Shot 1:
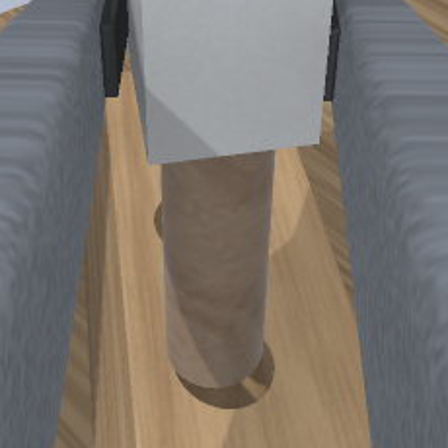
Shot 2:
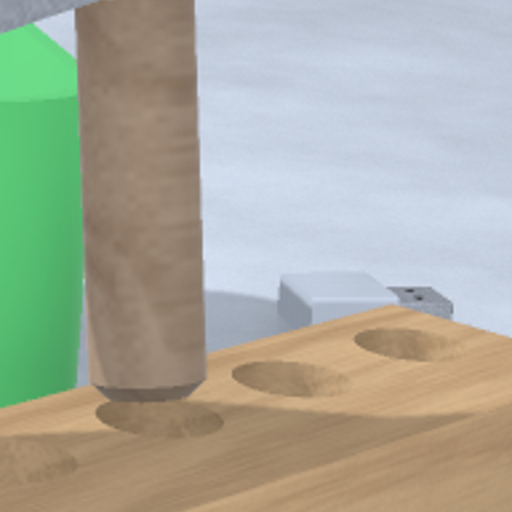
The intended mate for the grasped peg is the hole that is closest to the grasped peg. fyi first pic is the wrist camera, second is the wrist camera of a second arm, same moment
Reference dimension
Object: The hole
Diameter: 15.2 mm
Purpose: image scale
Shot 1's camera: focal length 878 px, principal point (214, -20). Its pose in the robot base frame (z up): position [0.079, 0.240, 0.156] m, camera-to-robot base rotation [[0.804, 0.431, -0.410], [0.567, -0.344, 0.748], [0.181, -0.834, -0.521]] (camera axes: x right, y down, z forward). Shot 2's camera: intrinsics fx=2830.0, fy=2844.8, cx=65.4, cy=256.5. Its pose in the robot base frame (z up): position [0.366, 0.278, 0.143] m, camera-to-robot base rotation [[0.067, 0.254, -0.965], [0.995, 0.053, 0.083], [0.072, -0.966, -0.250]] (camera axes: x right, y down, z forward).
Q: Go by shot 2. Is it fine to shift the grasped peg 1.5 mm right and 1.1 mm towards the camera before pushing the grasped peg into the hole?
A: Not yet. Tilt the grasped peg's tail end 7° right and 7° towards the camera, pivoting on its tip. Then make that move, and guide it straight in.
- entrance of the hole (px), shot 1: (223, 360)
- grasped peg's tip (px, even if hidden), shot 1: (214, 351)
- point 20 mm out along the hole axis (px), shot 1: (251, 269)
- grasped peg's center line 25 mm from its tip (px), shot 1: (216, 231)
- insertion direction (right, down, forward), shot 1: [-0.18, 0.83, 0.52]
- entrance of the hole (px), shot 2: (159, 417)
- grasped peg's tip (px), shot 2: (148, 395)
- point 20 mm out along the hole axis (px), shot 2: (173, 251)
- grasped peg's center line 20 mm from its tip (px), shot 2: (142, 225)
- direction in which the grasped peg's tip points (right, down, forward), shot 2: [0.04, 0.99, 0.12]
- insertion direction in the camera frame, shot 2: [-0.07, 0.97, 0.25]
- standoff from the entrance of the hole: 2.2 mm
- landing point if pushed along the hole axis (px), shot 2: (146, 413)
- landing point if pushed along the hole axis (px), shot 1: (211, 361)
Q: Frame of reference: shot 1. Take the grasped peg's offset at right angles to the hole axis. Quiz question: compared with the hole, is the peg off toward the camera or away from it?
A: Toward it
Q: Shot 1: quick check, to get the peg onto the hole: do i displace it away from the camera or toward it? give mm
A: away from the camera, 0.8 mm
